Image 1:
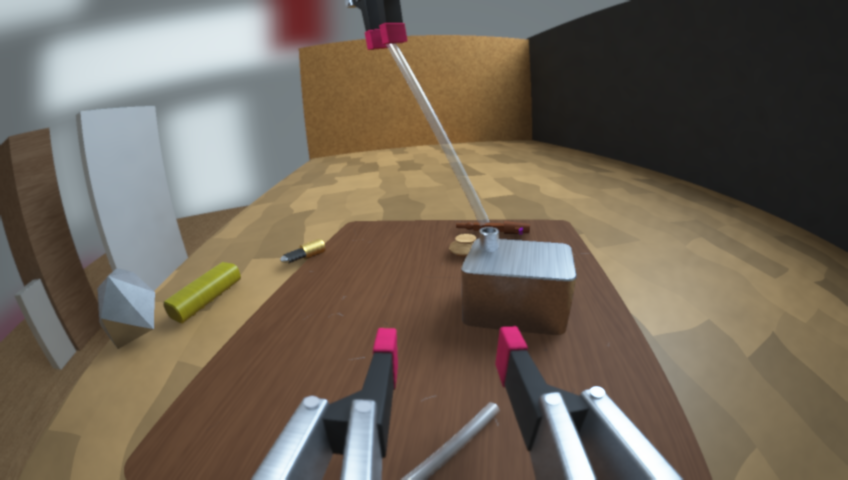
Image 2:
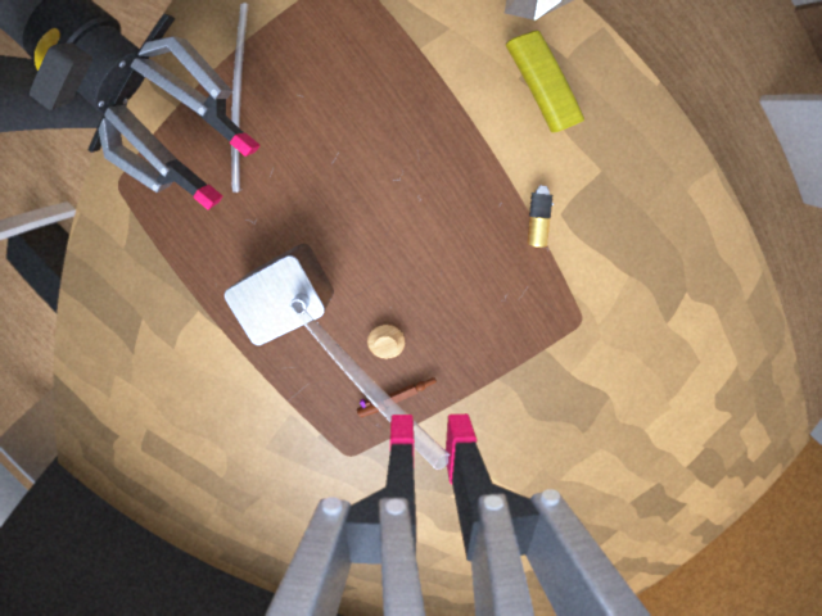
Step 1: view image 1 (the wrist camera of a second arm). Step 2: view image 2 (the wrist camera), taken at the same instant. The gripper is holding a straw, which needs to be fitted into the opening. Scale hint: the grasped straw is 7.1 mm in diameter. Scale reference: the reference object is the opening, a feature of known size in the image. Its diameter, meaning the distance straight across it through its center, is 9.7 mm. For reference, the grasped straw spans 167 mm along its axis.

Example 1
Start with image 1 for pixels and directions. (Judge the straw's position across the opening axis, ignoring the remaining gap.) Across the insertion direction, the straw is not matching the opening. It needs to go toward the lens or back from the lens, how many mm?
Back from the lens, 3.8 mm.
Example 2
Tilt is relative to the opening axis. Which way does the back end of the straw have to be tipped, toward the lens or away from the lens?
Toward the lens
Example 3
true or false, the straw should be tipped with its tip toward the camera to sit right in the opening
false
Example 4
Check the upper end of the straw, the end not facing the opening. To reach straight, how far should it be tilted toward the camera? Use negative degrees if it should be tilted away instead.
20°
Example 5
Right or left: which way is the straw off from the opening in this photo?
It's off to the left.
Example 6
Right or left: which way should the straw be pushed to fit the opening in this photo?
It should be pushed to the right.
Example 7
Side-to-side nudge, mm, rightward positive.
2.7 mm
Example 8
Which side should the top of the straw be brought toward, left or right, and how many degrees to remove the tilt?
Right, 26°
